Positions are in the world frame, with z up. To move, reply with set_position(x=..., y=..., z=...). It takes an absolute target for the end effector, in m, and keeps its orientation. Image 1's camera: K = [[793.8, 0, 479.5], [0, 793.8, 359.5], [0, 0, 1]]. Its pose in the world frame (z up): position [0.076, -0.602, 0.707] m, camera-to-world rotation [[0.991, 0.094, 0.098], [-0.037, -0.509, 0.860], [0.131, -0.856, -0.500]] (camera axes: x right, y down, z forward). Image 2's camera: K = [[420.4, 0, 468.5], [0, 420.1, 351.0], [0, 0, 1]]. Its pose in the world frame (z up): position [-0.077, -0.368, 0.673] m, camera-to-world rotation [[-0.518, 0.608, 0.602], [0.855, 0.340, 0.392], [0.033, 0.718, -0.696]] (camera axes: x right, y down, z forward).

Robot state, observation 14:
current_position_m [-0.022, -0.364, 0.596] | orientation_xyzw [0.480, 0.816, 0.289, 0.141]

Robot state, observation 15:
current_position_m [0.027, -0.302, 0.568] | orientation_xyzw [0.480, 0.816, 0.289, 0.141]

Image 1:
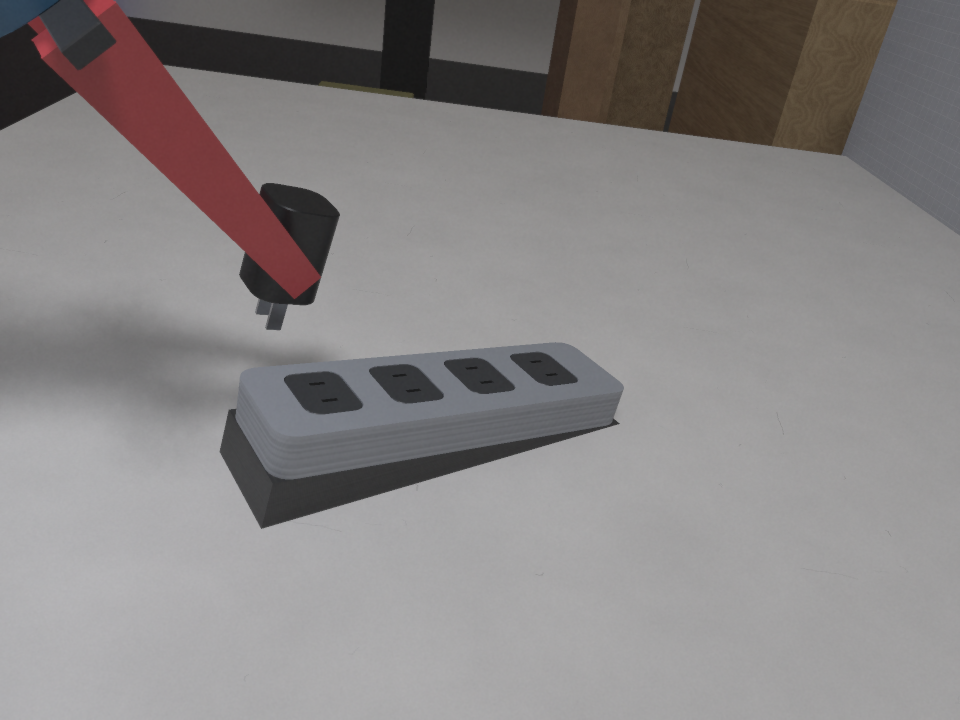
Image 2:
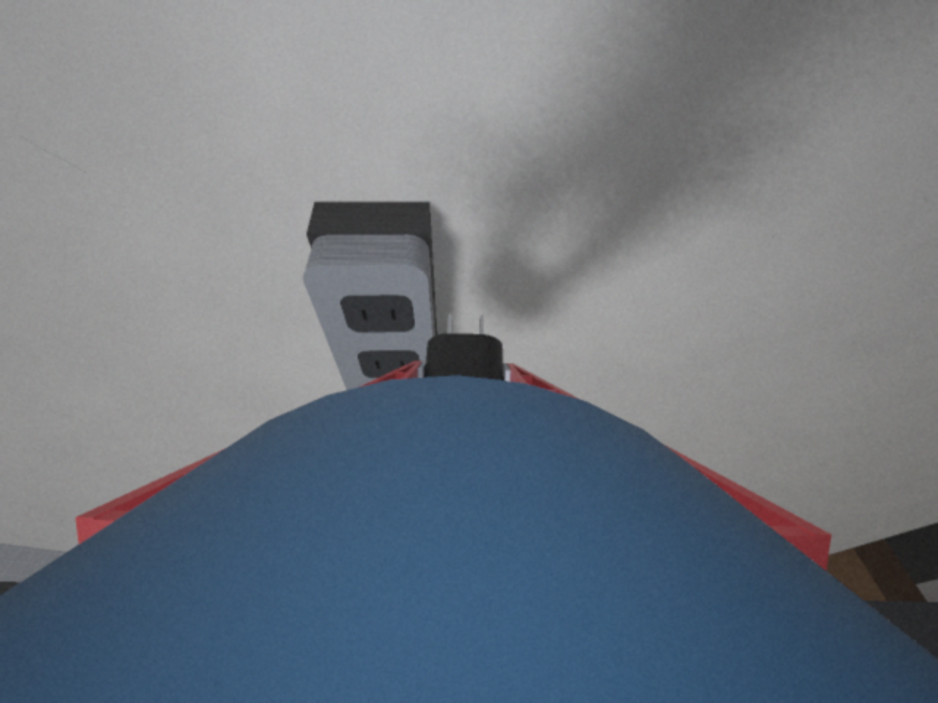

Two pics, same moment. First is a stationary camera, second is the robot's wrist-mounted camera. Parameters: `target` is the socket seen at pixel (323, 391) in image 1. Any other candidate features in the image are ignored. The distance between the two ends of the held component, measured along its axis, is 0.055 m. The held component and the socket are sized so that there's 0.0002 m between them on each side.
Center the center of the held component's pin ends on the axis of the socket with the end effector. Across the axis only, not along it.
set_position(x=0.055, y=-0.330, z=0.567)

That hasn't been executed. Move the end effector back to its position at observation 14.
set_position(x=-0.022, y=-0.364, z=0.596)
